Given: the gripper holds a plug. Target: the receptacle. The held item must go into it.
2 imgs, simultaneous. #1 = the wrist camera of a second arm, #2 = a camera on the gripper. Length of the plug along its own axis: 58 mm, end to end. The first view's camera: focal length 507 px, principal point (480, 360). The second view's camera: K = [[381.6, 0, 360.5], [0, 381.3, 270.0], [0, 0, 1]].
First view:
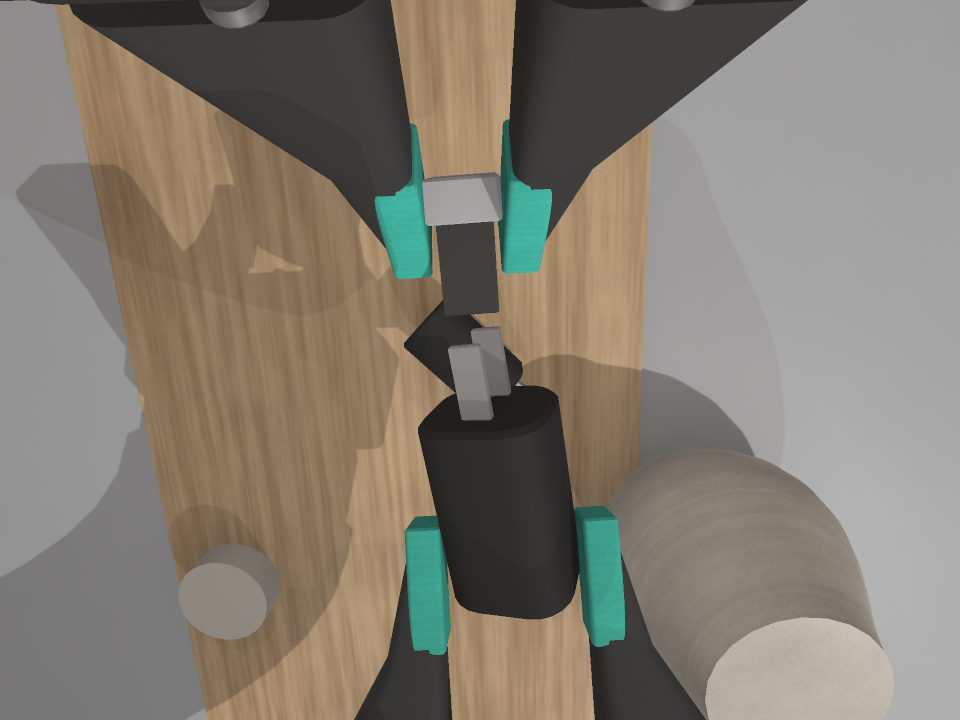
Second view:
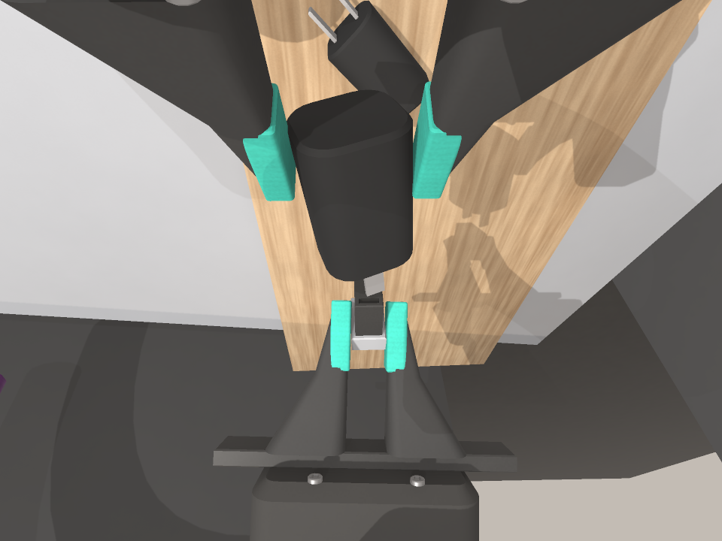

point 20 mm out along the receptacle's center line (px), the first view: (480, 393)
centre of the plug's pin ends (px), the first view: (475, 335)
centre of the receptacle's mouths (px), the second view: (368, 287)
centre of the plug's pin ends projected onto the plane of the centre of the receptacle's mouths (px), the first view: (472, 305)
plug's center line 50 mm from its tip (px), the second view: (351, 149)

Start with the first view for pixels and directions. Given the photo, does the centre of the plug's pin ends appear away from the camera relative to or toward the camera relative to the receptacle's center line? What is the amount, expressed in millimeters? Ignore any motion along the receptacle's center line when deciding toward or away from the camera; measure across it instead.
toward, 2.1 mm

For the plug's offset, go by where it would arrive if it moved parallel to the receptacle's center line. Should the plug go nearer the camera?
No
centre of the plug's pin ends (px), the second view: (368, 279)
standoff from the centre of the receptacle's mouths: 6.3 mm
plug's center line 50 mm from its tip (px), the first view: (513, 546)

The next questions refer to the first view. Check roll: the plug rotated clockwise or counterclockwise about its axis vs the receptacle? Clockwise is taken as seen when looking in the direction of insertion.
counterclockwise
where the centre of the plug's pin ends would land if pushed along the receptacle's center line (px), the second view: (368, 291)
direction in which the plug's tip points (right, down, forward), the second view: [0.10, 0.66, 0.75]
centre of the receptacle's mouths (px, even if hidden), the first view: (472, 302)

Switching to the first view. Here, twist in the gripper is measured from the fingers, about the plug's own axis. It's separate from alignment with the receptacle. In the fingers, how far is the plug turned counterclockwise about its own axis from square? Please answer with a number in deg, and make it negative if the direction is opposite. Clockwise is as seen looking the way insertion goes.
18.9
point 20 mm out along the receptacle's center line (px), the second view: (368, 244)

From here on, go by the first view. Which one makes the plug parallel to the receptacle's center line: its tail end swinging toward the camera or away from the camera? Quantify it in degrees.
away, 5.1 deg
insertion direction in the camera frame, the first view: [-0.07, -0.93, -0.36]

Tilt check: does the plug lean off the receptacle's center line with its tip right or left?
left

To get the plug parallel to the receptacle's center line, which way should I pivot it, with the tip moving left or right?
right

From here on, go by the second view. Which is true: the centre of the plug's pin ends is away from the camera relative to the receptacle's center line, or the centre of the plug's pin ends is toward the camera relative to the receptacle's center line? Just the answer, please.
toward

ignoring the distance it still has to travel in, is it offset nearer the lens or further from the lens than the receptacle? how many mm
nearer the lens, 2.1 mm

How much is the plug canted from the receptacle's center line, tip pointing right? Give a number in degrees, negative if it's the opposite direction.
5.5

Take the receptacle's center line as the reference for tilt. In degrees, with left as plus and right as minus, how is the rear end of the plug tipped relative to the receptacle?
+5.5°
